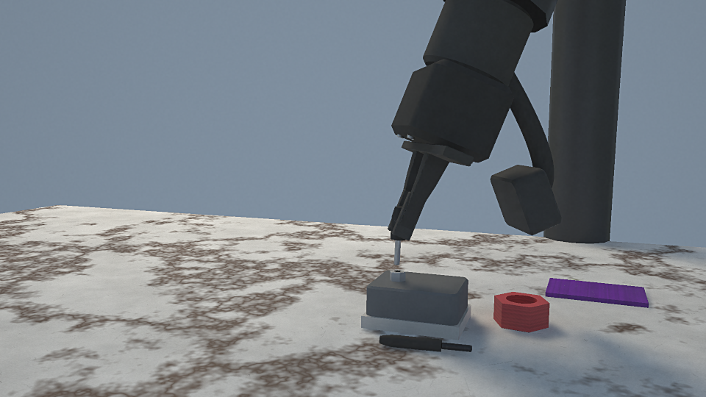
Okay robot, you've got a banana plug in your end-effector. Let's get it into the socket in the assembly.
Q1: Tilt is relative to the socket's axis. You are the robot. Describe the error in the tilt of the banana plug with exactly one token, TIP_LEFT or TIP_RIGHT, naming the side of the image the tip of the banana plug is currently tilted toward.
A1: TIP_LEFT

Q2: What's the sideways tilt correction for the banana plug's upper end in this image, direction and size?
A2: Left, 2.0°

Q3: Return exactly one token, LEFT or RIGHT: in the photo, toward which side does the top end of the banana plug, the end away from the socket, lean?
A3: RIGHT
